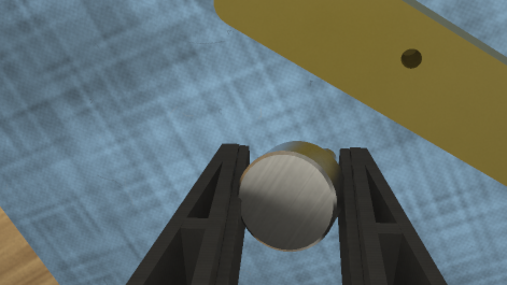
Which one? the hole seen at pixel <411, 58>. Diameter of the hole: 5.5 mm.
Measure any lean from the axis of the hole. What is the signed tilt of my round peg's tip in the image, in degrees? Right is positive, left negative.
7°
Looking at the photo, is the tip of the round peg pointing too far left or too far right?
It's pointing too far right.
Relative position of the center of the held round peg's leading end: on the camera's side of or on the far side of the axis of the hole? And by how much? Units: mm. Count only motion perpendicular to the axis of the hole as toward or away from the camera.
far side, 7.2 mm
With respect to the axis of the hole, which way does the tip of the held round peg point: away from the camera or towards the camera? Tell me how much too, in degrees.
away, 17°
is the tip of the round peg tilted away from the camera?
yes
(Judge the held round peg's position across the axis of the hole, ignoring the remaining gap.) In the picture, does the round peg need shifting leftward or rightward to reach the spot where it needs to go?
It needs shifting rightward.
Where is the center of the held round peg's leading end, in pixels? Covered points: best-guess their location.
(325, 159)
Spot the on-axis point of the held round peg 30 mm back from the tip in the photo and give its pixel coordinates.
(288, 199)
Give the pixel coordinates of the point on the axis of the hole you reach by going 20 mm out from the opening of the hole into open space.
(419, 86)
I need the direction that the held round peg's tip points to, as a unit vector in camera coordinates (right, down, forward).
[0.22, -0.12, 0.97]
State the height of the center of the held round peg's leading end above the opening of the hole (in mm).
38.8 mm
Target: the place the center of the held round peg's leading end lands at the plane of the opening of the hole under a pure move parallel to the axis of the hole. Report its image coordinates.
(332, 90)
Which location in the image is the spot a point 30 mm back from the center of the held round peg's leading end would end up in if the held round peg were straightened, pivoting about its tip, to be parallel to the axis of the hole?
(315, 250)
